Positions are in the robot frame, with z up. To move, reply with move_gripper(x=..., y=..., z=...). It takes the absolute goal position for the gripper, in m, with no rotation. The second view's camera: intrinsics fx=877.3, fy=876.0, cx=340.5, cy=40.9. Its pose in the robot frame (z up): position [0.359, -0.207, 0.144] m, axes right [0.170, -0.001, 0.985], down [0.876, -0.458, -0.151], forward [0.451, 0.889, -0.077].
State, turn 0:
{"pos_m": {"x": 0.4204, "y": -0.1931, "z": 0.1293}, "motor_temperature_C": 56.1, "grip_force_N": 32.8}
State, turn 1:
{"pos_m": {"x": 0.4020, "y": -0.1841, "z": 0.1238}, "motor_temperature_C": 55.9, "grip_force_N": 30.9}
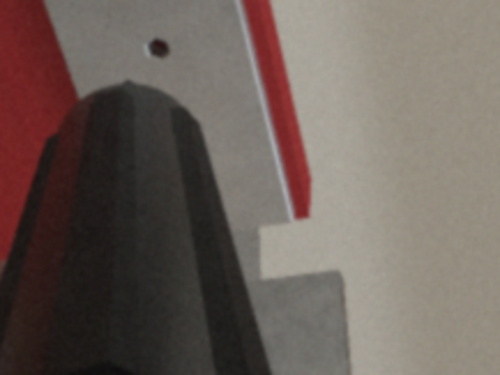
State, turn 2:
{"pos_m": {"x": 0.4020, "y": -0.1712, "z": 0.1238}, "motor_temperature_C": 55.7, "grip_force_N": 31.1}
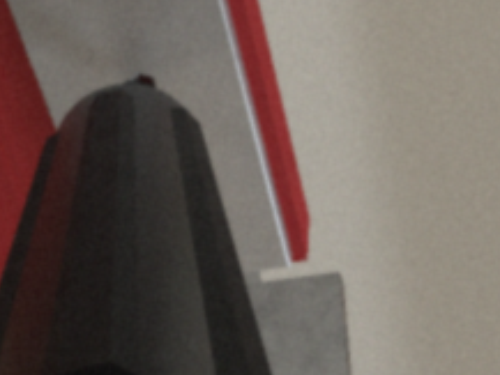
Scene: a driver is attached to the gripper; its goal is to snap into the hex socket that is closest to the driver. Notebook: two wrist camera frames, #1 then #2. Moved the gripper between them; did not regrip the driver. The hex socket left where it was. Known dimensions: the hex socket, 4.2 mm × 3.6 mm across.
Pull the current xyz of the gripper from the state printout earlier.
{"x": 0.4020, "y": -0.1712, "z": 0.1238}
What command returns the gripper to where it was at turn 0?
move_gripper(x=0.4204, y=-0.1931, z=0.1293)
